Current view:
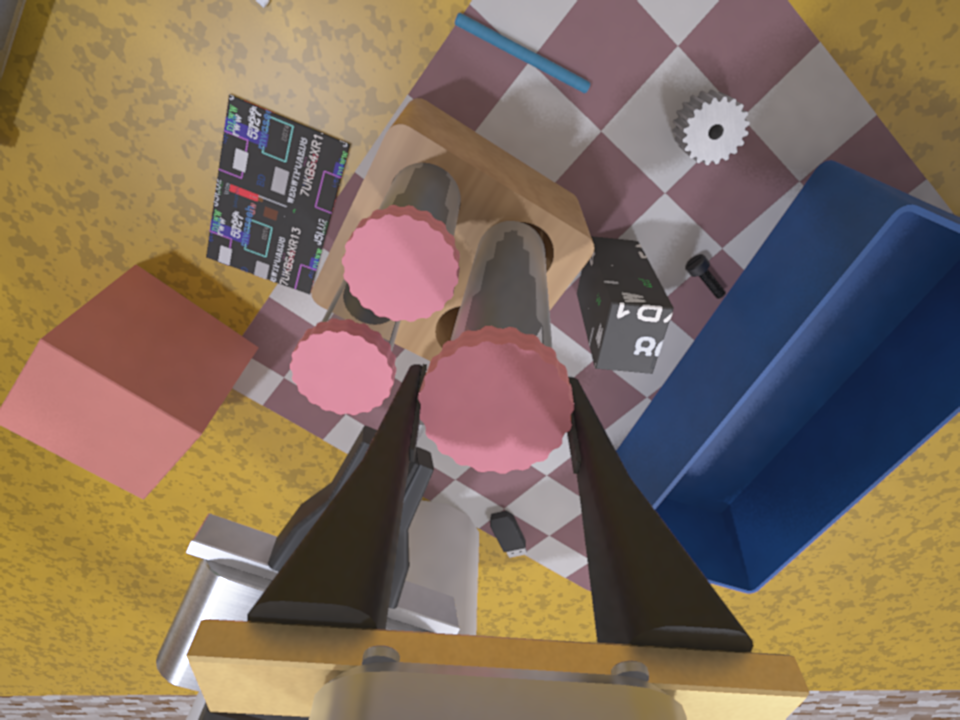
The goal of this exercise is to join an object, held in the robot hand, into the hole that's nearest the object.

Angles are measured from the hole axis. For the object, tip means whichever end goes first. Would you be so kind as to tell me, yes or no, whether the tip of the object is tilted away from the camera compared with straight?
Yes
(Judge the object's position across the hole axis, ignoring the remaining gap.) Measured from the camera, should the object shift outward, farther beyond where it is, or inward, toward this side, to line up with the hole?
Outward
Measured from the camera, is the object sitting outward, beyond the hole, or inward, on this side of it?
Inward
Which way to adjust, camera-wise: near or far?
Far.
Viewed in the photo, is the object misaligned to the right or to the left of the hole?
Left
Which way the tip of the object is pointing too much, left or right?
It points too much to the right.
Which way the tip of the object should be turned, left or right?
It should be turned to the left.
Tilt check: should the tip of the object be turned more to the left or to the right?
left
